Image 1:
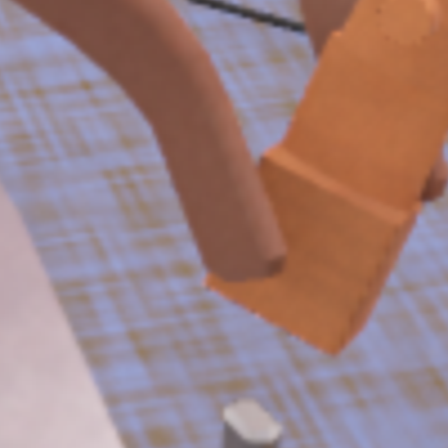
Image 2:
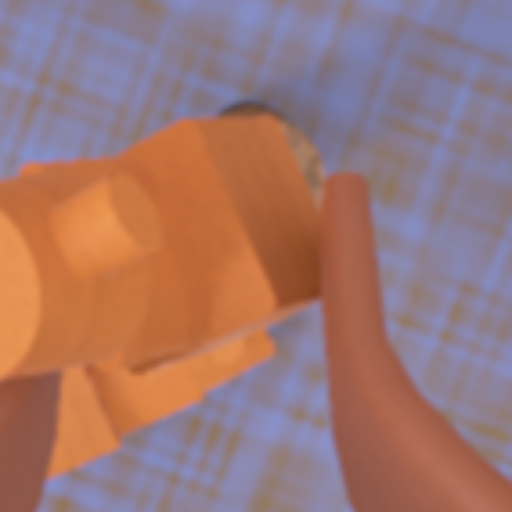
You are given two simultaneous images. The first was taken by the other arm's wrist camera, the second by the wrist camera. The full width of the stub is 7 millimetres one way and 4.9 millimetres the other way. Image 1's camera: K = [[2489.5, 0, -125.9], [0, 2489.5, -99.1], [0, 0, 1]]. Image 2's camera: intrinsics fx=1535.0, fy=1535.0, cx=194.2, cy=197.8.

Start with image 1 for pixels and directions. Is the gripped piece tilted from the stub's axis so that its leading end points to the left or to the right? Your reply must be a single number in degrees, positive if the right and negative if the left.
-19

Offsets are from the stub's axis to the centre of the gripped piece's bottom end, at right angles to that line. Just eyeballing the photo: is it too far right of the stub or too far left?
It's too far right.

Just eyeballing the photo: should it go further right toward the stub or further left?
It should go further left.

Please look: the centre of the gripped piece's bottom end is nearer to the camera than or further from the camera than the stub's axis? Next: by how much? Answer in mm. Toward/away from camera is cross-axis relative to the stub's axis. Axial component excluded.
2.7 mm further

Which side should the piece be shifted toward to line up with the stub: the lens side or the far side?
the lens side

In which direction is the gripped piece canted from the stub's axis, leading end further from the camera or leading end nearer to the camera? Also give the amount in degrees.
18° nearer

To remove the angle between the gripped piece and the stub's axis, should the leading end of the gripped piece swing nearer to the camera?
No

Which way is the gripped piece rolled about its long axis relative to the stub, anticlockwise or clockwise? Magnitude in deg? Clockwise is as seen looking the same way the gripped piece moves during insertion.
31° anticlockwise

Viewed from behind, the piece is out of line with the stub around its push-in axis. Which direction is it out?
Counterclockwise

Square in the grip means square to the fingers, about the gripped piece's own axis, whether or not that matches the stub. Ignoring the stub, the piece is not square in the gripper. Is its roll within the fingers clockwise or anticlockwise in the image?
Anticlockwise

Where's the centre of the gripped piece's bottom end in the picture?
[283, 306]

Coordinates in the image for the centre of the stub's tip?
[253, 414]

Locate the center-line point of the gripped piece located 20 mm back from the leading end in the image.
[360, 144]

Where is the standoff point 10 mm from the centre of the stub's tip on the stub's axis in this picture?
[258, 343]

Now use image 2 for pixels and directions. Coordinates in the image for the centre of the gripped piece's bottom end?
[247, 232]

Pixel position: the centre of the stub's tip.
[280, 212]

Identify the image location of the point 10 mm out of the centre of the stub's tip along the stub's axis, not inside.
[287, 224]

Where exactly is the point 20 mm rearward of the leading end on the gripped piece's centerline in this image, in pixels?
[135, 253]

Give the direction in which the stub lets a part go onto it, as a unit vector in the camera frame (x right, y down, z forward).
[0.00, -0.09, 1.00]

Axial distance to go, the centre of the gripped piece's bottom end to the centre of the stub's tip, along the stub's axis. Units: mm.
13.1 mm

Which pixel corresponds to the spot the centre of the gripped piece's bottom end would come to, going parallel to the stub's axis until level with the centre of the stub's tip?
[242, 215]

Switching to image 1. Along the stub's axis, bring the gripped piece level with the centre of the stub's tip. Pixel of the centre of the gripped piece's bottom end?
[276, 400]

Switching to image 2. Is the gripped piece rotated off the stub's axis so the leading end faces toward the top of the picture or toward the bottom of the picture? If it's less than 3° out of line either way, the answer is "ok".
ok

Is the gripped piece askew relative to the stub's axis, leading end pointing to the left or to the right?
Right

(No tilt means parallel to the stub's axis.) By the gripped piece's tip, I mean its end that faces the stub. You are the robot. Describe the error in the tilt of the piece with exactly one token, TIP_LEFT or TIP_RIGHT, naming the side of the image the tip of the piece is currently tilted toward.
TIP_RIGHT
